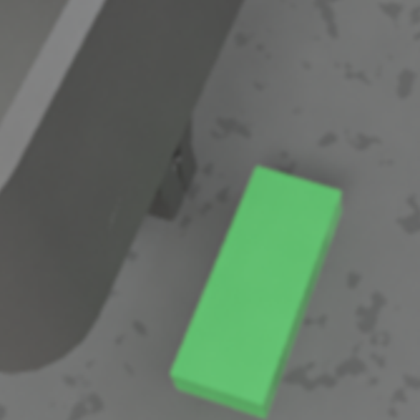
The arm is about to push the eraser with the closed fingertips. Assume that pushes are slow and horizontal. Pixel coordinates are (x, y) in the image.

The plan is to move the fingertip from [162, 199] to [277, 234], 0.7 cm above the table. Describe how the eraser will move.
It slides, and turns clockwise by about 25° (seen from above).
